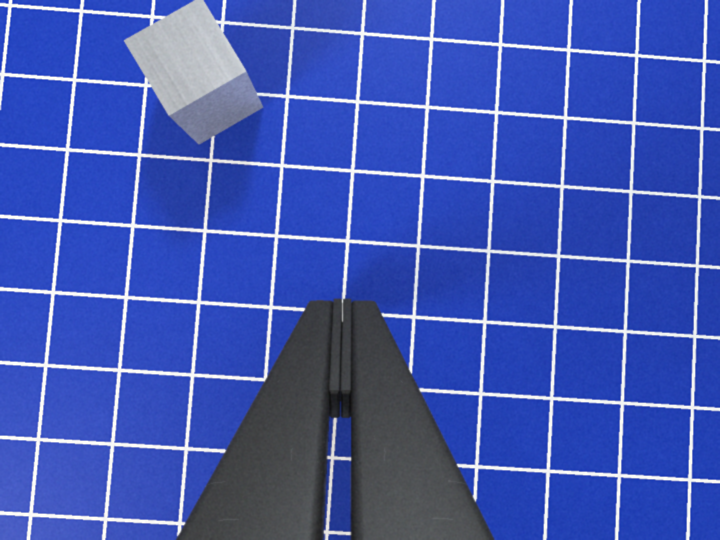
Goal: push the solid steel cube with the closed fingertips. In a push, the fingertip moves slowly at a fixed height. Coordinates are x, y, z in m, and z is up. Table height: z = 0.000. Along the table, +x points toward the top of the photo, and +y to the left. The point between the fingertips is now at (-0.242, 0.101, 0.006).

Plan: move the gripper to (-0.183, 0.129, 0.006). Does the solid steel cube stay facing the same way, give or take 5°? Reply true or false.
false

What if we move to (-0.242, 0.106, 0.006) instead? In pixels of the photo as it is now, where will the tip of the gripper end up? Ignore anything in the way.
(323, 311)

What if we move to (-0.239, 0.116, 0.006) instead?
(288, 301)

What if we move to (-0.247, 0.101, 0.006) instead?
(342, 327)
